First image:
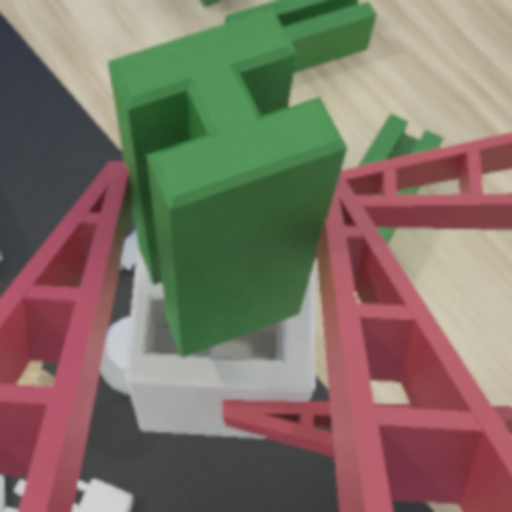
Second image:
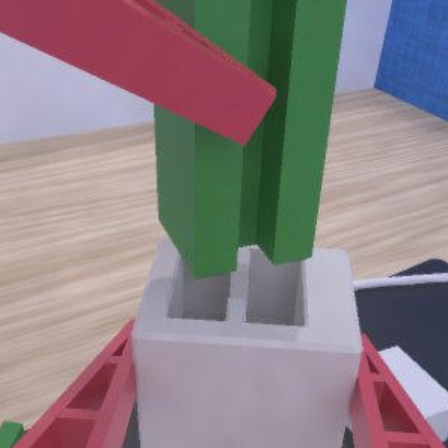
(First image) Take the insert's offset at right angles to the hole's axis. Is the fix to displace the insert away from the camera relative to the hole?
Yes
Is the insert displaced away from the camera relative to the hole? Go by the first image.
No
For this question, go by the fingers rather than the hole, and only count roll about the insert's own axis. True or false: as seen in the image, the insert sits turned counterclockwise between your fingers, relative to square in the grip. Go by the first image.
True
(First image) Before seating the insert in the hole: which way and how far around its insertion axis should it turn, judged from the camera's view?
clockwise 25°
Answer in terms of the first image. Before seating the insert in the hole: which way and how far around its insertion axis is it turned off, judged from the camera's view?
counterclockwise 25°
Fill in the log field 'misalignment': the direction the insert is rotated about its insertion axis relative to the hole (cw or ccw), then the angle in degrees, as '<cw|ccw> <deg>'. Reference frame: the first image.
ccw 25
